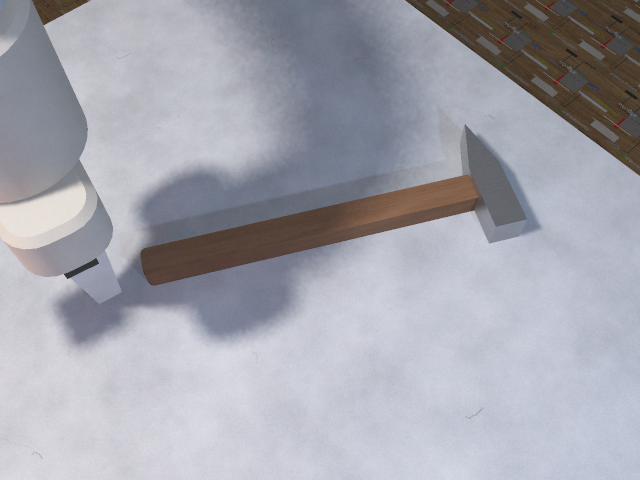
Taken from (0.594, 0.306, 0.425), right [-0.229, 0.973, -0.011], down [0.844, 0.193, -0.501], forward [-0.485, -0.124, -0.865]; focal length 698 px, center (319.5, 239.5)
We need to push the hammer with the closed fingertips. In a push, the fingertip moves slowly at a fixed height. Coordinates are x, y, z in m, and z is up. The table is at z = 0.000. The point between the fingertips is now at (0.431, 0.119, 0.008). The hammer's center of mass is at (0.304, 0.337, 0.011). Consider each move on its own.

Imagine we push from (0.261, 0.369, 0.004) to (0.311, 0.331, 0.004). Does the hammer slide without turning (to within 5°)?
Yes

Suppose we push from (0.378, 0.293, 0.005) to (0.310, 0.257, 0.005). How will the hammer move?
It slides, and turns clockwise by about 30° (seen from above).

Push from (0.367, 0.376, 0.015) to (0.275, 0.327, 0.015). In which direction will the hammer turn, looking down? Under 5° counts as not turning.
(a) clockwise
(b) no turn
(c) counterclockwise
c

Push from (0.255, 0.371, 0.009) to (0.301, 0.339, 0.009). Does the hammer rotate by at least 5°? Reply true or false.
false

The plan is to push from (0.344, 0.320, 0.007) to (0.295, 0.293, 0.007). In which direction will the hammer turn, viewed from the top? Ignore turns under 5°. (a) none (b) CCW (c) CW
c

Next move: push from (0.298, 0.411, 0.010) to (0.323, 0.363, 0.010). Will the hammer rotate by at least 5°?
Yes.

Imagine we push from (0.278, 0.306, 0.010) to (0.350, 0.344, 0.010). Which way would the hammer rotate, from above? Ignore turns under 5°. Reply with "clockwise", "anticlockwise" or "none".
anticlockwise

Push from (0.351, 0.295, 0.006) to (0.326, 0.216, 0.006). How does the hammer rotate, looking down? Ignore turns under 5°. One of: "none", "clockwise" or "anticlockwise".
clockwise

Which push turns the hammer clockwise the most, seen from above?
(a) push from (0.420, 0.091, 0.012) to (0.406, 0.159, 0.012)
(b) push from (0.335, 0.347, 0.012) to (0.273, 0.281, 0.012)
(b)

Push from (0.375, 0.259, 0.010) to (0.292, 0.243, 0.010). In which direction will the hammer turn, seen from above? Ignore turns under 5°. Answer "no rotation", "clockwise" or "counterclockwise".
clockwise
